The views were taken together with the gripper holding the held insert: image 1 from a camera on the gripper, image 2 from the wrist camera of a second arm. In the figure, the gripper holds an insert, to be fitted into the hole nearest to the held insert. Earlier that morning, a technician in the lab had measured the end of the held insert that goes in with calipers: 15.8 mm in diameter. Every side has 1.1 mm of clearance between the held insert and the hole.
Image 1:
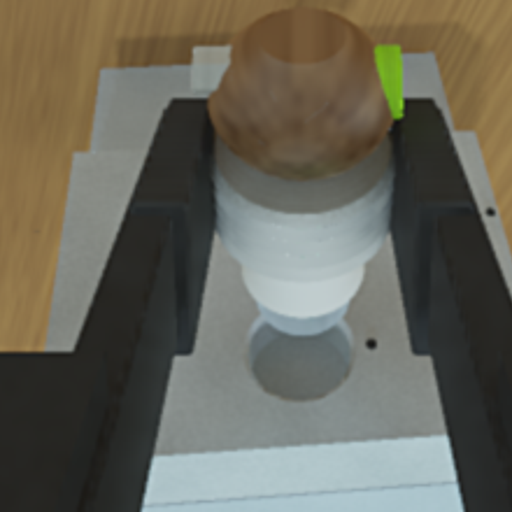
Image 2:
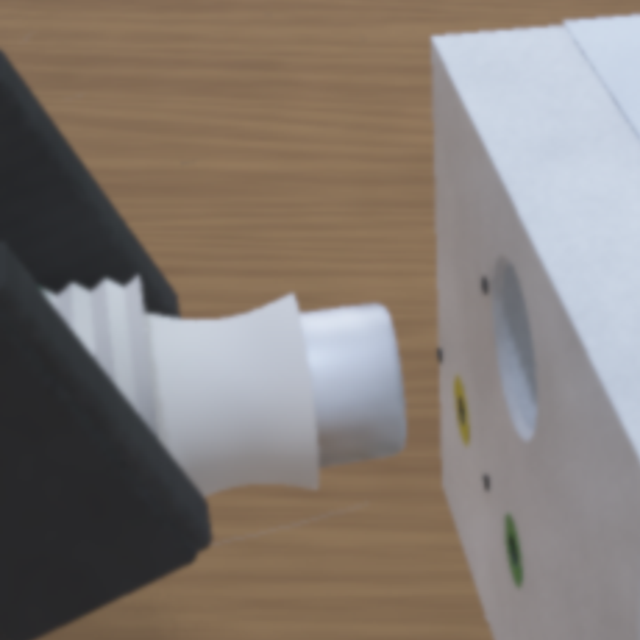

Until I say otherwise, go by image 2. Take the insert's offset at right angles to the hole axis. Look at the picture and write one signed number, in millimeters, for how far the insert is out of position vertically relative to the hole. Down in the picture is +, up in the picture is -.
+1.3 mm

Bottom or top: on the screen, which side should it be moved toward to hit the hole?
top

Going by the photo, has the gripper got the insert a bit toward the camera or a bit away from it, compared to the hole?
A bit away from the camera, 1.9 mm.

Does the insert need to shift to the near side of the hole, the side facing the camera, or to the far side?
near

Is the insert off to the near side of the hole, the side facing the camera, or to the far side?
far
